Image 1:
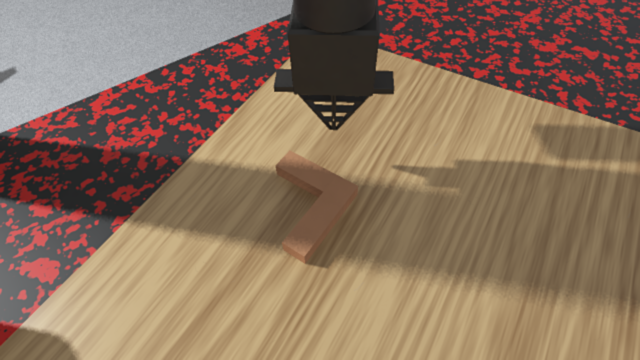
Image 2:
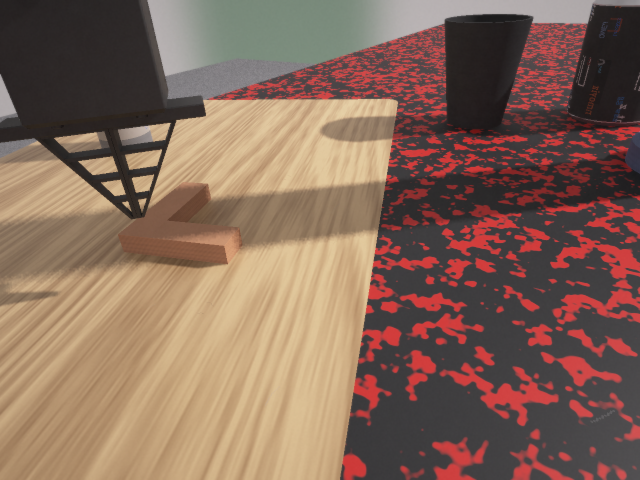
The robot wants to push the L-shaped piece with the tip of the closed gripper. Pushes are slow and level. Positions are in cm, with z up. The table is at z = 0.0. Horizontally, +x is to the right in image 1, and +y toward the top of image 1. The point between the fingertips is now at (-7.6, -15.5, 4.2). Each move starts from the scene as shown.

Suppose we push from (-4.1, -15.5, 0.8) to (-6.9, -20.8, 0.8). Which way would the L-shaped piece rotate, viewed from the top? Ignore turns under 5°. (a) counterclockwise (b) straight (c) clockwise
c

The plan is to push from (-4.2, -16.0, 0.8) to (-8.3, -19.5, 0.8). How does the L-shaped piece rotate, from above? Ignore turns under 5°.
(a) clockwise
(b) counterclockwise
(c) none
c

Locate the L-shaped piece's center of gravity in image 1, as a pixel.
(315, 199)

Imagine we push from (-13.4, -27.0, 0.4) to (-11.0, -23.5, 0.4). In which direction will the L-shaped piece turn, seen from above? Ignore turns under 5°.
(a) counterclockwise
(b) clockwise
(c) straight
c

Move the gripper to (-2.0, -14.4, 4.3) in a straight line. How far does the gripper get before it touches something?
All the way

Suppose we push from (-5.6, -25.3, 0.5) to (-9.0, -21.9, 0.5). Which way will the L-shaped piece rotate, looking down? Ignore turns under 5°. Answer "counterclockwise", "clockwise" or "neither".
clockwise

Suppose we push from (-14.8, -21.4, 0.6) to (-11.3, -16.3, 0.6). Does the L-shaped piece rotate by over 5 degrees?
Yes

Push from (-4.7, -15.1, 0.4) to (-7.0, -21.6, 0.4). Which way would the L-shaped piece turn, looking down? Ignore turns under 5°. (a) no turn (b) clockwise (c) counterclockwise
b

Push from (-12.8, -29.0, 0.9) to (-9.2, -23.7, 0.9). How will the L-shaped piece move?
It slides, and turns counterclockwise by about 10° (seen from above).

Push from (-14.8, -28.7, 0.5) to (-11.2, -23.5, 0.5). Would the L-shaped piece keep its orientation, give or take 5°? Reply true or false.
true
